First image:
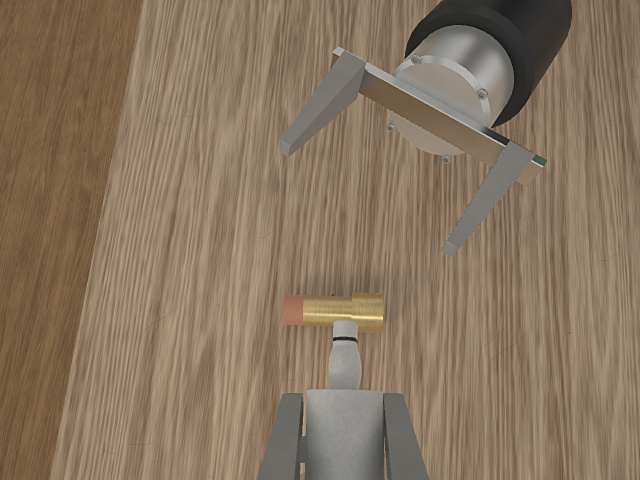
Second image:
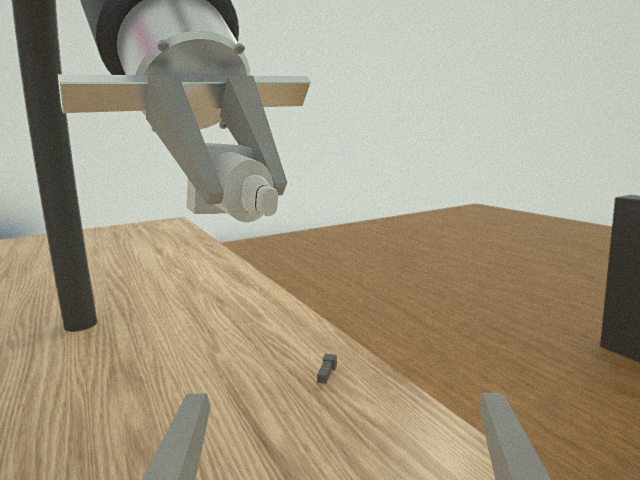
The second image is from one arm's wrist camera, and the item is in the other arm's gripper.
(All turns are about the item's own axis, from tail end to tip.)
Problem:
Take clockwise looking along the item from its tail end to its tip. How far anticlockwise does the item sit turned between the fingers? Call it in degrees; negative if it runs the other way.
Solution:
7

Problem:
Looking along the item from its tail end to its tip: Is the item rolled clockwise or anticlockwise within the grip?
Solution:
Anticlockwise

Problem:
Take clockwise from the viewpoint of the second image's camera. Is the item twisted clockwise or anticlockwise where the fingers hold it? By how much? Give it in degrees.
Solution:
Clockwise, 7°

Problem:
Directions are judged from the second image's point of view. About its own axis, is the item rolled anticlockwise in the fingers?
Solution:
No
